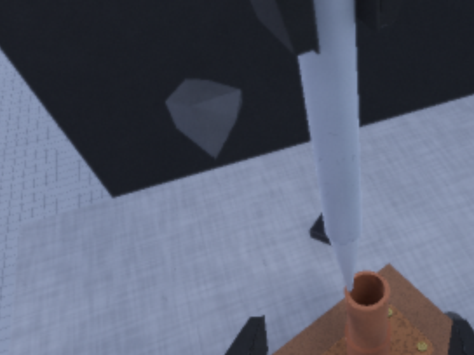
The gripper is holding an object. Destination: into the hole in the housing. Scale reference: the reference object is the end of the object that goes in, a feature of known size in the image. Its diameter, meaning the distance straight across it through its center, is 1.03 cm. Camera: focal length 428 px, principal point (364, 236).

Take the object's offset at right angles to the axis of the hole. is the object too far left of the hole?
yes
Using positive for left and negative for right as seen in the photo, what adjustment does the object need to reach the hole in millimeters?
-7 mm
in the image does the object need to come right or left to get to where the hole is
right
